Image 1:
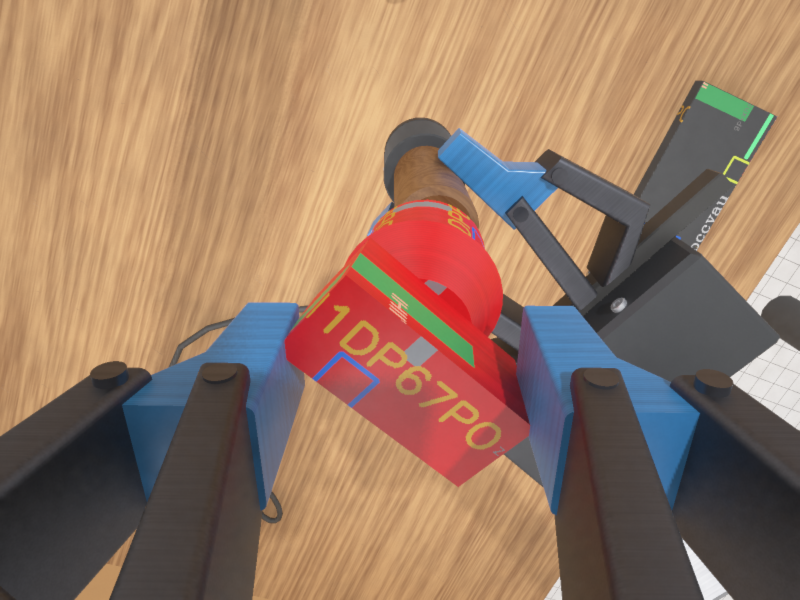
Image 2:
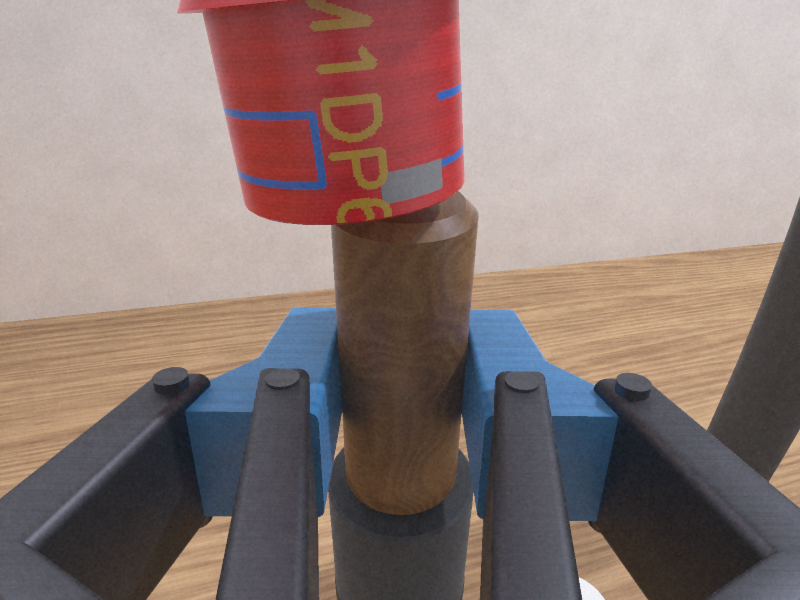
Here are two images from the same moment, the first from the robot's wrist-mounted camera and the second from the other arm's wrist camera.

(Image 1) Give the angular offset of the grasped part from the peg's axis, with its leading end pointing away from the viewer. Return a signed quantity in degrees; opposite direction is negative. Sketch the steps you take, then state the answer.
If it were straight, the grasped part would be seen about 22° from end-on
It's seen about 23° from end-on
Its tail end leans 23 - 22 = 1° away from the viewer, so its leading end points toward the viewer
Final answer: -1
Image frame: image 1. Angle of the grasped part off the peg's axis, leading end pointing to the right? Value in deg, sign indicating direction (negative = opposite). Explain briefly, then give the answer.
Leading end at (425, 257)
50 mm back along its center line: (410, 364)
If it were straight, that would be at (440, 358)
The difference has a component of 30.7 px to the left
At about 5.56 px/mm, that's 30.7 / 5.56 = 5.5 mm
Its tail end leans asin(5.5 / 50) = 6° that way, so its leading end points to the right
Final answer: 6
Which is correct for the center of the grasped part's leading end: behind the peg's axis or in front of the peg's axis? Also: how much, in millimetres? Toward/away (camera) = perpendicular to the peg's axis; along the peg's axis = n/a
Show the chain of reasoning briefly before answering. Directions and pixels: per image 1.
Image 1: leading end at (425, 257), peg at (437, 229)
Image 2: leading end at (355, 187), peg at (404, 199)
Let g be the gap along the axis, d the offset away from image 1's camera, and s the offset to the right in image 1
s ≈ -4.3 mm
In image 1 it looks 6.2 mm out along the axis: 0.33 g + 0.94 d + 0.04 s = 6.2
In image 2 it looks 1.6 mm out along the axis: 0.93 g - 0.29 d - 0.21 s = 1.6
Solving: g = 2.6 mm, d = 5.9 mm
Final answer: 5.9 mm behind
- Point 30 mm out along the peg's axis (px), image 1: (447, 274)
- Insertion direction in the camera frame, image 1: [-0.02, -0.43, 0.90]
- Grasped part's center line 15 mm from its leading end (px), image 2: (341, 74)
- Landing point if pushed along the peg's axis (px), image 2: (356, 203)
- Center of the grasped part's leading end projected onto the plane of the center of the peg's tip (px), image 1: (425, 253)
